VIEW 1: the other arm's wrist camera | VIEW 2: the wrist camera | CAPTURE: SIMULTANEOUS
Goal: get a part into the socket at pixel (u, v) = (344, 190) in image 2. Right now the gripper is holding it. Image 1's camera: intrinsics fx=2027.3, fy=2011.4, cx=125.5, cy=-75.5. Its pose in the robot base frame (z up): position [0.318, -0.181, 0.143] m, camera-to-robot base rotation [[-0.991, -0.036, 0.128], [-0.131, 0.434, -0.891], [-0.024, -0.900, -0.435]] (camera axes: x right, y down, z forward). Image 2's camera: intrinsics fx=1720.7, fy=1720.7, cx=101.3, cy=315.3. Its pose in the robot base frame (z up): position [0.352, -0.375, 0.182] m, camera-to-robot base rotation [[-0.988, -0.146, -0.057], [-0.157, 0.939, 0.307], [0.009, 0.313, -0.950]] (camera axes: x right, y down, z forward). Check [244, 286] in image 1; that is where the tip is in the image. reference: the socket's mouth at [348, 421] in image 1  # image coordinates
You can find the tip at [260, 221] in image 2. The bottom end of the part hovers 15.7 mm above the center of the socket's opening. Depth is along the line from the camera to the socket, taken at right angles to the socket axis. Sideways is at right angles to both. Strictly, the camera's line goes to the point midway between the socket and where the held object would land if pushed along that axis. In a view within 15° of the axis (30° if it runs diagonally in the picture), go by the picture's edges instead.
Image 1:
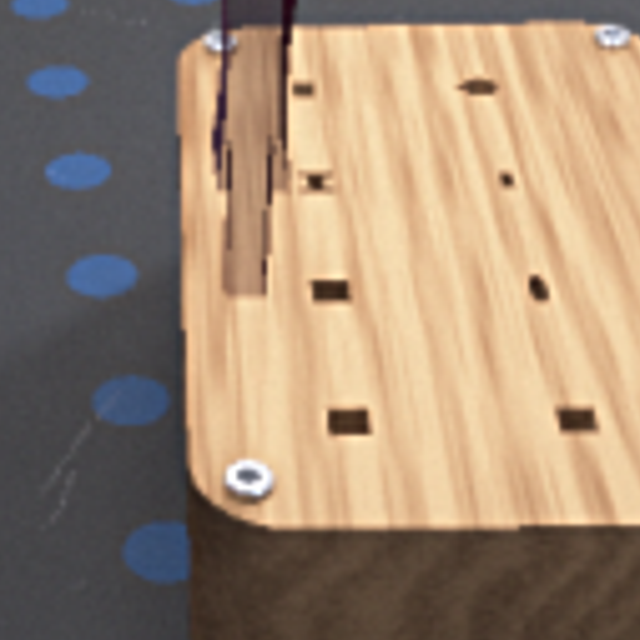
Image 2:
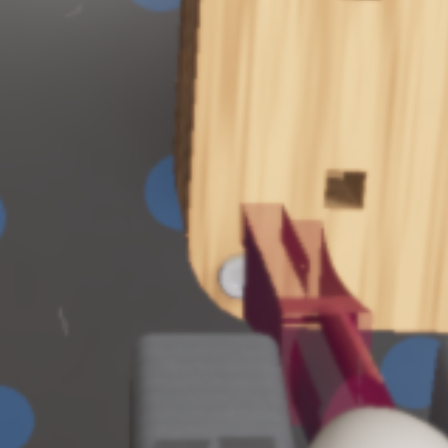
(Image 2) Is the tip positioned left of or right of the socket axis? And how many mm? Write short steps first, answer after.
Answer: Tip at [260, 221], socket at [344, 190]
Gap along the axis ≈ 15.7 mm
Pushed straight in, it lands at [245, 180]
Its miss has a component of 85.1 px left
Scale that way ≈ 10.02 px/mm
Offset = 85.1 / 10.02 = 8.5 mm
Answer: left, 8.5 mm
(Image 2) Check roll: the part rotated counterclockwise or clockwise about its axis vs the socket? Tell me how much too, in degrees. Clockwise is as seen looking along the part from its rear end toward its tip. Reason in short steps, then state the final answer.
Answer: Across its tip, its midline runs from [240, 221] to [280, 221]
Matched to the socket, that would run from [240, 220] to [280, 221]
So it's rolled about 2° counterclockwise
Answer: counterclockwise, 2 deg
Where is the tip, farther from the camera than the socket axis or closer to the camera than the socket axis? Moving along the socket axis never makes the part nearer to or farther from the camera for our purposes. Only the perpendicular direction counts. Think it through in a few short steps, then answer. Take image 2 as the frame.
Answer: Image 2: tip at [260, 221], socket at [344, 190]
Image 1: tip at [244, 286], socket at [348, 421]
Let g be the gap along the axis, d the offset away from image 2's camera, and s the offset to the right in image 2
s ≈ -8.5 mm
In image 2 it looks -1.4 mm out along the axis: 0.28 g + 0.96 d + 0.08 s = -1.4
In image 1 it looks 11.8 mm out along the axis: 0.77 g - 0.52 d + 0.37 s = 11.8
Solving: g = 15.8 mm, d = -5.4 mm
Answer: closer
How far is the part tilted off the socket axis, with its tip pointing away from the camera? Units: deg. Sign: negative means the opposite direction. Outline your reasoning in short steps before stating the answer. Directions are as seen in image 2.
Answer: Tip at [260, 221]
30 mm back along its center line: [311, 336]
If it were straight, that would be at [299, 325]
The difference has a component of 15.9 px farther from the camera
At about 12.48 px/mm, that's 15.9 / 12.48 = 1.3 mm
Its rear end leans asin(1.3 / 30) = 2° that way, so its tip points closer to the camera
Answer: -2
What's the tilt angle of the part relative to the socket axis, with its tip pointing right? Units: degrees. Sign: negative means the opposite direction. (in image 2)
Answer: -1
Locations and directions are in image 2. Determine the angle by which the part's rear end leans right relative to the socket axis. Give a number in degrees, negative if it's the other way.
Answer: 1
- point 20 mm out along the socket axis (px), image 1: [353, 251]
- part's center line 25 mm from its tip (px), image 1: [254, 59]
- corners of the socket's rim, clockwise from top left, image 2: [326, 170], [366, 171], [363, 210], [323, 209]
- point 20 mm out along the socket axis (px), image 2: [376, 244]
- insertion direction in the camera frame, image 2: [-0.01, -0.31, 0.95]
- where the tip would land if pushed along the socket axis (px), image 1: [244, 418]
